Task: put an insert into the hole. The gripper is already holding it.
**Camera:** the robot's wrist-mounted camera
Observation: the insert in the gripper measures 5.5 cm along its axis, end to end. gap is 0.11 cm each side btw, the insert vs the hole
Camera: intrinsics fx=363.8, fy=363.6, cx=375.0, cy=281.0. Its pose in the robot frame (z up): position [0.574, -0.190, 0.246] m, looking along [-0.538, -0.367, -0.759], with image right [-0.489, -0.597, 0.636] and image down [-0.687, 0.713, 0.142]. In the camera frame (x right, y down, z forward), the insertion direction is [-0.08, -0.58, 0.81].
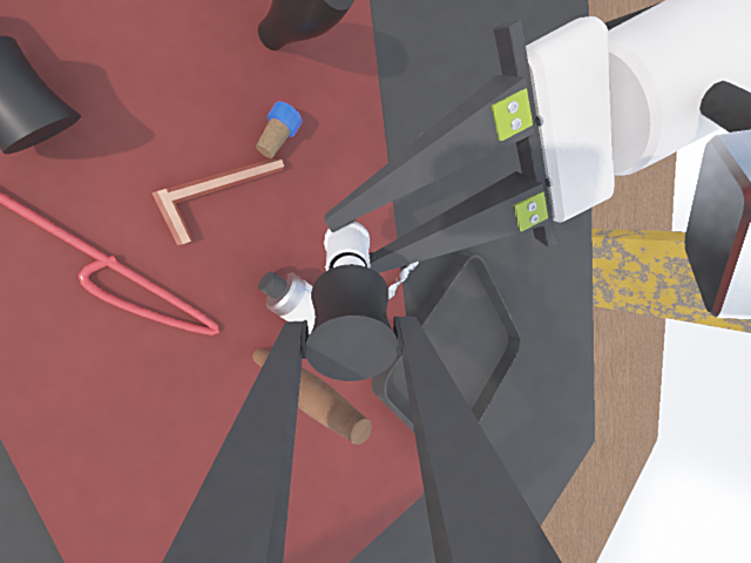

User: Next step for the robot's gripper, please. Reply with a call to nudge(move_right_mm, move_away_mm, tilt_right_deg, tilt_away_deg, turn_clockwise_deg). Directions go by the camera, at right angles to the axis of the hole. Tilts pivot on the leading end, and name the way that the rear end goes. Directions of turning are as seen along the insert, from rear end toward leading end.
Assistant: nudge(-0.6, 0.4, 0, 0, 0)
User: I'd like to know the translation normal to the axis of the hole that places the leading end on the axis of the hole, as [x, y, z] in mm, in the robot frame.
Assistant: [0.0, 0.6, -0.5]
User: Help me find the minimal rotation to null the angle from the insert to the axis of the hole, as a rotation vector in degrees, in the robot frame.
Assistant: [0, 0, 0]
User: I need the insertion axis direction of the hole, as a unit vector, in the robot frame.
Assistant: [0.00, -0.67, -0.75]
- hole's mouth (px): [348, 268]
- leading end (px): [349, 268]
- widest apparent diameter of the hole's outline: 36 px
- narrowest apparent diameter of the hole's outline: 30 px
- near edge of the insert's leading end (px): [349, 255]
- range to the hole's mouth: 18.1 cm
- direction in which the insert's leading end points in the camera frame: [-0.08, -0.58, 0.81]
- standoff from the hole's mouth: 1.0 mm
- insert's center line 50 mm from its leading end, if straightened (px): [351, 341]
